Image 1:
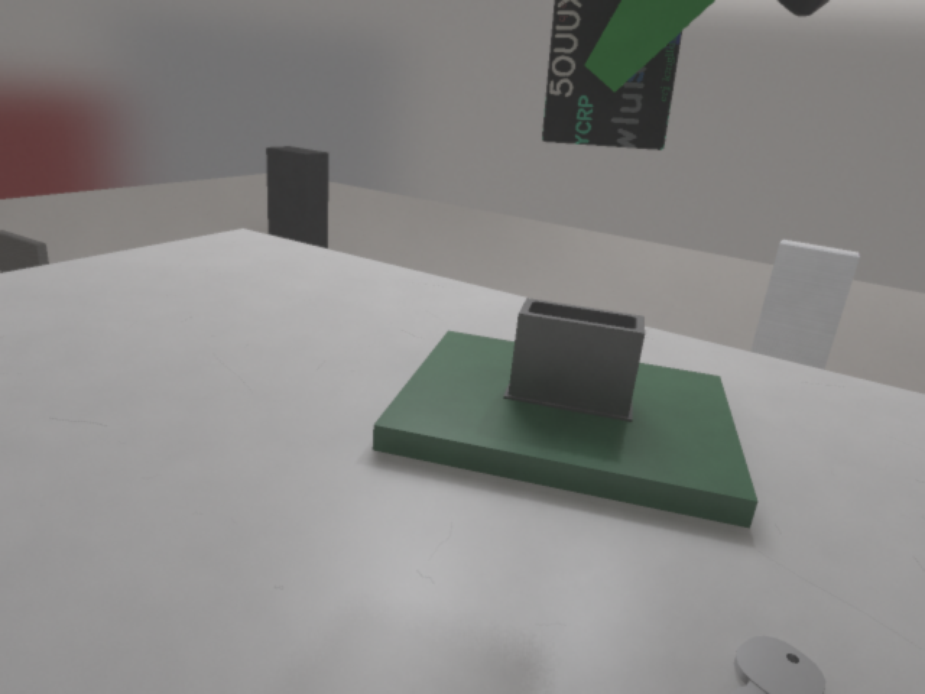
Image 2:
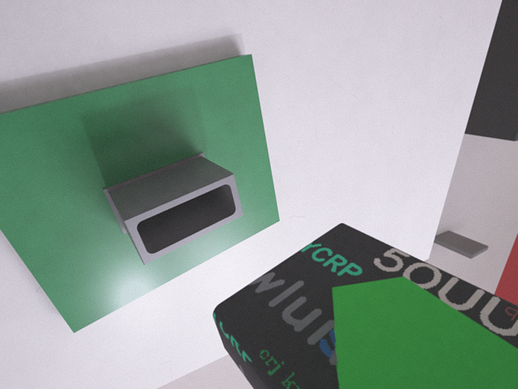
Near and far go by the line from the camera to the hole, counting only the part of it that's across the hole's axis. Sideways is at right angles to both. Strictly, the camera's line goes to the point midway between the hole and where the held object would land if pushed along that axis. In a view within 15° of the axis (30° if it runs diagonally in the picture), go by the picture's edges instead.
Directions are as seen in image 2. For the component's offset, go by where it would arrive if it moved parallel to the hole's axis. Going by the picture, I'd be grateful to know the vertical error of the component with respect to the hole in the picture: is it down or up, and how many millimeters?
Up, 8 mm
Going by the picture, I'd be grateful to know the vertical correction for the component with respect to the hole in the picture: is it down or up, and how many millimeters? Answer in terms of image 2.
Down, 8 mm
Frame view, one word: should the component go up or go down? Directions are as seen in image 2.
down
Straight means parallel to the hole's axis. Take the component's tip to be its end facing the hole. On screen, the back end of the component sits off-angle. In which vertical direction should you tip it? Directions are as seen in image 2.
Down
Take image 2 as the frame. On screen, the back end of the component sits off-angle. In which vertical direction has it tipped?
Up
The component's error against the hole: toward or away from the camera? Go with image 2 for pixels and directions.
Toward
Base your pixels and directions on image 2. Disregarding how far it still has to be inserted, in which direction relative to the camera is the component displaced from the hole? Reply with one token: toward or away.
toward
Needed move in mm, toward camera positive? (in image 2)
-10 mm
